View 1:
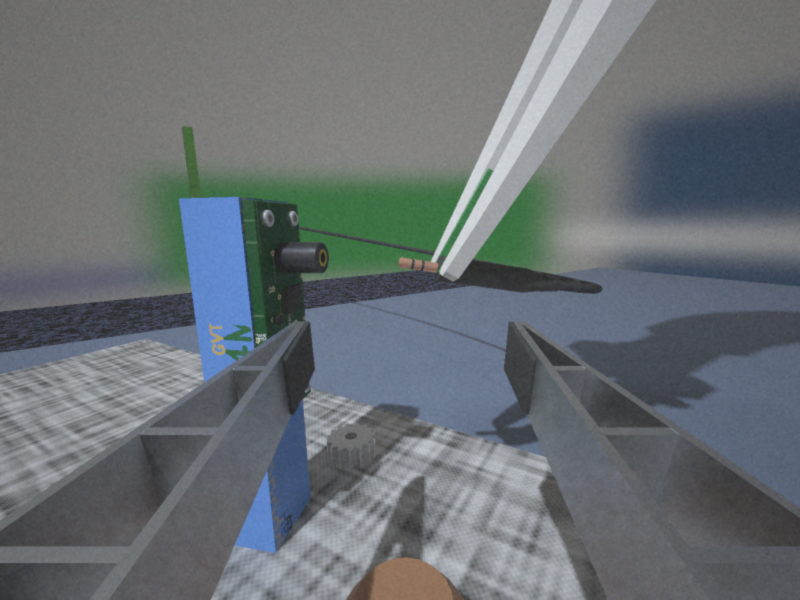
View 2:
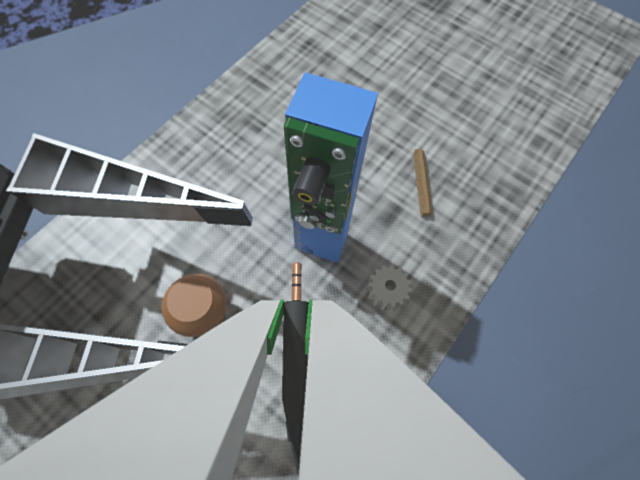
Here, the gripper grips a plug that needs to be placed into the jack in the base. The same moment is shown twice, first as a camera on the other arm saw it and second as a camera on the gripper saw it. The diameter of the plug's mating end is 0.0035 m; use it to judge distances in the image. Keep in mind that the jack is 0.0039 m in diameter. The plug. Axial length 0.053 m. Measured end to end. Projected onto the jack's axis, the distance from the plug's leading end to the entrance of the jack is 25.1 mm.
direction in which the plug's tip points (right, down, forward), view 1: [-0.98, -0.13, -0.16]
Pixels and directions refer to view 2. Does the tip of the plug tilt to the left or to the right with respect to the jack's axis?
left
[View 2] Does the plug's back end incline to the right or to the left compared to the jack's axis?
right
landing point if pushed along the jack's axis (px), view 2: (319, 204)
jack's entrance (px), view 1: (322, 257)
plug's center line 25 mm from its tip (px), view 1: (468, 272)
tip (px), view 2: (296, 262)
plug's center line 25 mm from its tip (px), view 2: (296, 333)
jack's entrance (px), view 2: (305, 197)
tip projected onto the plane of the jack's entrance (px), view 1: (330, 261)
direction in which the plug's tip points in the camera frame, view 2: [0.00, -0.97, 0.23]
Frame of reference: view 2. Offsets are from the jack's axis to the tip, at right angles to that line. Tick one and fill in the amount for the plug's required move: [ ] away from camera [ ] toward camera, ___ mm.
Toward camera, 0.9 mm
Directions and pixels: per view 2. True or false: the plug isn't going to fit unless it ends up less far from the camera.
True
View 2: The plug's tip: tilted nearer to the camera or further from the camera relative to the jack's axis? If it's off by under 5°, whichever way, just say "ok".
nearer
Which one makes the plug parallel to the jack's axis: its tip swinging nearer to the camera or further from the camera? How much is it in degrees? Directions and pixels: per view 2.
further, 7°
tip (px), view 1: (398, 262)
